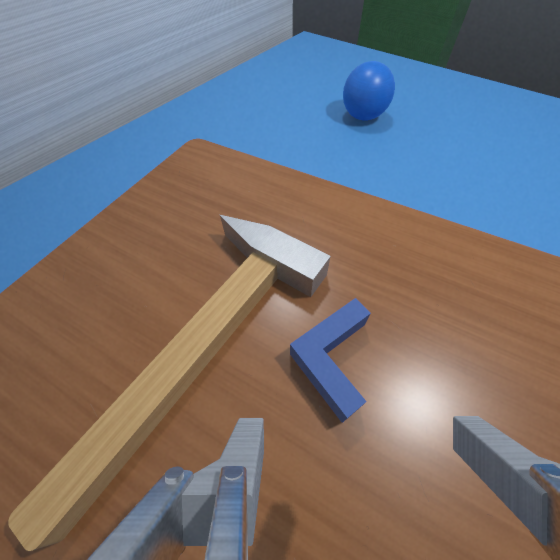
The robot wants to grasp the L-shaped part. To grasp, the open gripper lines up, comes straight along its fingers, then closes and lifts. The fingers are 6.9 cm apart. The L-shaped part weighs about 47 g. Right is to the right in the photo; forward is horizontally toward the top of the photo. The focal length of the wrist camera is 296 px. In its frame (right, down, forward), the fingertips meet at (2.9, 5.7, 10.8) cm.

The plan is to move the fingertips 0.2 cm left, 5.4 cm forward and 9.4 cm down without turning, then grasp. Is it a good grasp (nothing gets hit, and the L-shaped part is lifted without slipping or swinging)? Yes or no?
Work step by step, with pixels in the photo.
Open fingertips: (272, 366) and (366, 365)
Their height above the table: 3.0 cm
Way in: clear.
Between the pads: nothing. They close 0.3 cm short of it.
Answer: No

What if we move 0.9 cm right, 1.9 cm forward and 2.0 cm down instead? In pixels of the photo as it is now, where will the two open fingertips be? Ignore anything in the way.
(288, 394) and (439, 392)

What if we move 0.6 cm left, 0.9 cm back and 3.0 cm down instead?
(255, 466) and (414, 464)

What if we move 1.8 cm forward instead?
(265, 385) and (438, 383)

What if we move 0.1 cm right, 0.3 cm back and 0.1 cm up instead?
(267, 443) and (460, 441)

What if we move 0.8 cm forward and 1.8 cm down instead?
(267, 418) and (427, 417)

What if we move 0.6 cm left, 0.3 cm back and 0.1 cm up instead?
(246, 444) and (439, 442)

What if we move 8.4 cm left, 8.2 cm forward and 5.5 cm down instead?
(150, 308) and (251, 306)

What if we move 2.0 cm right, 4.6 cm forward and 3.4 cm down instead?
(307, 346) and (434, 344)
